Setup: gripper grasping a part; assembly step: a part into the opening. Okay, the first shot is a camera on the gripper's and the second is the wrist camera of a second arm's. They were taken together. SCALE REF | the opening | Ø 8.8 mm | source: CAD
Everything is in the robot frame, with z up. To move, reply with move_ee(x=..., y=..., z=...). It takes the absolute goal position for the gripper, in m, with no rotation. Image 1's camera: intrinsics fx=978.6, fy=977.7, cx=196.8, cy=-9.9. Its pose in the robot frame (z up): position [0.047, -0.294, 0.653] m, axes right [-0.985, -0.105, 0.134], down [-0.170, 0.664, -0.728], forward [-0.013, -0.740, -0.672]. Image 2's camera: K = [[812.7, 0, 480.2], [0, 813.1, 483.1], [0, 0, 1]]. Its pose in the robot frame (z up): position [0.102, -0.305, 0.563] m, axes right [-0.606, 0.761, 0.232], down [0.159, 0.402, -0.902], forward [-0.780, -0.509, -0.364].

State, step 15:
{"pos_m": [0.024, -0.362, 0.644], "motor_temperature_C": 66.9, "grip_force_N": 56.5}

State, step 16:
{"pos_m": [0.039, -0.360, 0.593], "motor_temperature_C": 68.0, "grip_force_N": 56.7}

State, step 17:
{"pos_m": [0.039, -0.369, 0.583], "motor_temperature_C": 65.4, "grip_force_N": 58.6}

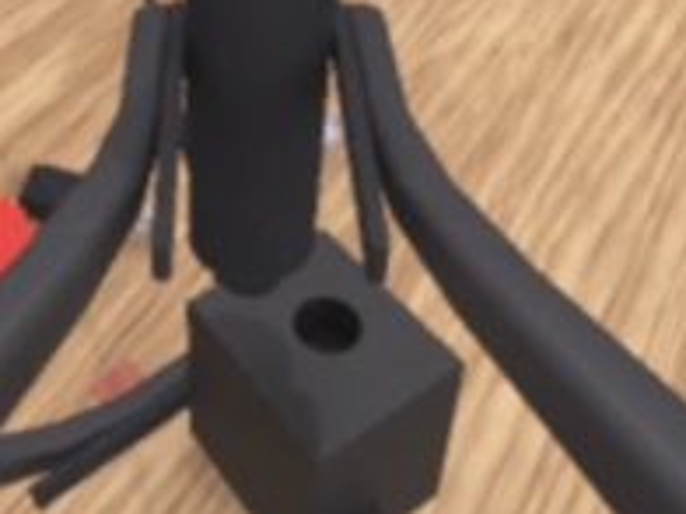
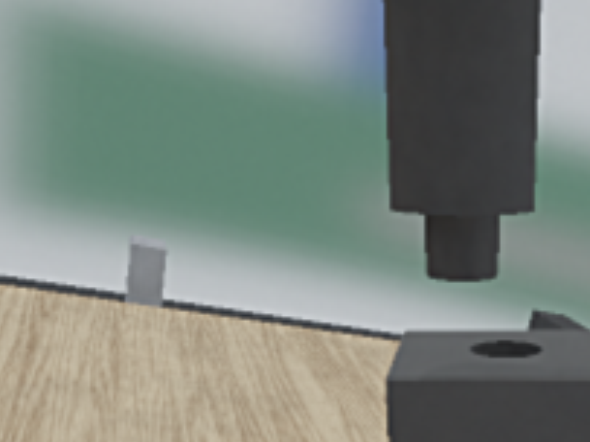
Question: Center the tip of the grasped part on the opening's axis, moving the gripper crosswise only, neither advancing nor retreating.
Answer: move_ee(x=0.029, y=-0.371, z=0.584)
